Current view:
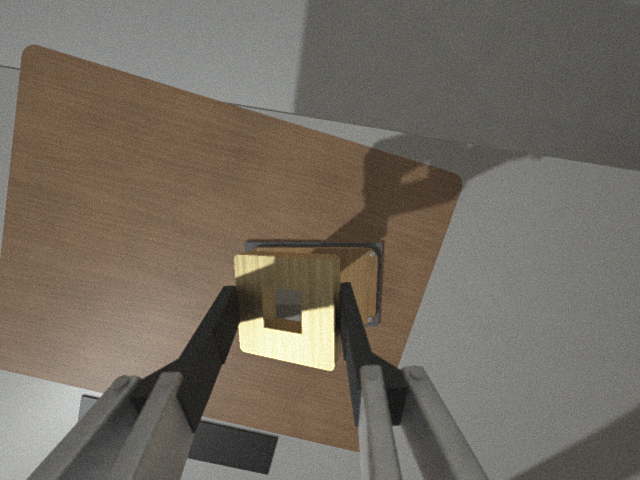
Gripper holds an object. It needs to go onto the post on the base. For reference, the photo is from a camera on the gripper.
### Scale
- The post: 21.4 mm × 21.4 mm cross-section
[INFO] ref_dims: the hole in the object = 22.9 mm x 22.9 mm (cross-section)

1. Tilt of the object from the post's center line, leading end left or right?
Right
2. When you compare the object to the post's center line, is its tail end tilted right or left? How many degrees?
20.7° left
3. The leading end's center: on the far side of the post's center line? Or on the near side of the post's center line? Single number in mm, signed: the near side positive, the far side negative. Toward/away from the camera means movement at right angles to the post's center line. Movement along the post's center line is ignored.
21
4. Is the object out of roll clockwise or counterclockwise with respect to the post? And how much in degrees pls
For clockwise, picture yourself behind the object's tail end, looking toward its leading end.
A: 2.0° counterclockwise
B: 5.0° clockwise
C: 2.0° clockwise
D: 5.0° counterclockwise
A
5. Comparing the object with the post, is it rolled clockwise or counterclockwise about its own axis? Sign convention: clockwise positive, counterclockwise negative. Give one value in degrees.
-2.0
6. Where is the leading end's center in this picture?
(292, 301)
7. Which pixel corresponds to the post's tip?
(284, 319)
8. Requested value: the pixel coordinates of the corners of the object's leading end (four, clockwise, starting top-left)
(248, 250), (340, 254), (341, 356), (254, 339)
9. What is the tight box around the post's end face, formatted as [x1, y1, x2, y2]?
[267, 304, 301, 335]
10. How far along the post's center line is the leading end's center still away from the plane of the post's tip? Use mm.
18 mm
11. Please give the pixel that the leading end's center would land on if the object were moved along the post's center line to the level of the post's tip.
(295, 290)
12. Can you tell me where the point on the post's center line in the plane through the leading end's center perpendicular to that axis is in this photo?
(280, 334)
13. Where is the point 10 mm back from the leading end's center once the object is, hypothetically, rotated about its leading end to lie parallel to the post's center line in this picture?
(291, 308)
